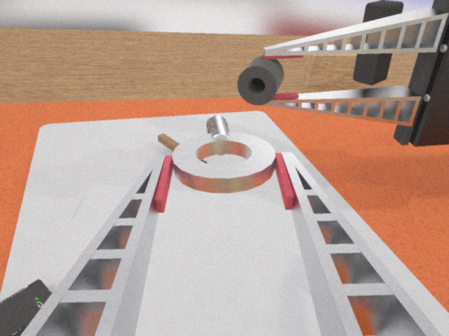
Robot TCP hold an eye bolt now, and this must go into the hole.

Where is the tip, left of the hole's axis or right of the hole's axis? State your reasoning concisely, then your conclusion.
Tip at (216, 123), hole at (256, 86)
Gap along the axis ≈ 68.7 mm
Pushed straight in, it lands at (253, 77)
Its miss has a component of 3.8 px left
Scale that way ≈ 1.54 px/mm
Offset = 3.8 / 1.54 = 2.5 mm
Answer: left
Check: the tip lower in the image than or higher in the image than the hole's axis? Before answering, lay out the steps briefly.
Tip at (216, 123), hole at (256, 86)
Gap along the axis ≈ 68.7 mm
Pushed straight in, it lands at (253, 77)
Its miss has a component of 8.6 px up in the image
Scale that way ≈ 1.53 px/mm
Offset = 8.6 / 1.53 = 5.6 mm
Answer: higher
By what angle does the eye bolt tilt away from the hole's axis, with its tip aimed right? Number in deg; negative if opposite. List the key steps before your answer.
Tip at (216, 123)
50 mm back along its center line: (227, 177)
If it were straight, that would be at (168, 184)
The difference has a component of 56.0 px right
At about 2.75 px/mm, that's 56.0 / 2.75 = 20.4 mm
Its rear end leans asin(20.4 / 50) = 24° that way, so its tip points left
Answer: -24
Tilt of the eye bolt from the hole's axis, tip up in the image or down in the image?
down
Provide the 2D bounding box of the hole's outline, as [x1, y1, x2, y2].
[248, 78, 264, 94]
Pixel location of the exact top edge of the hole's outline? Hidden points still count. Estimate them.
(257, 78)
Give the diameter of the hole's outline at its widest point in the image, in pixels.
17 px
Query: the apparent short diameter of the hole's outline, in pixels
16 px
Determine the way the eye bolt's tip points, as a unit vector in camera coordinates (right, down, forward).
[-0.10, -0.48, 0.87]
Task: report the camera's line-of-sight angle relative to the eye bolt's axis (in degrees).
22 degrees
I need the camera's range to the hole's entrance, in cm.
22.0 cm
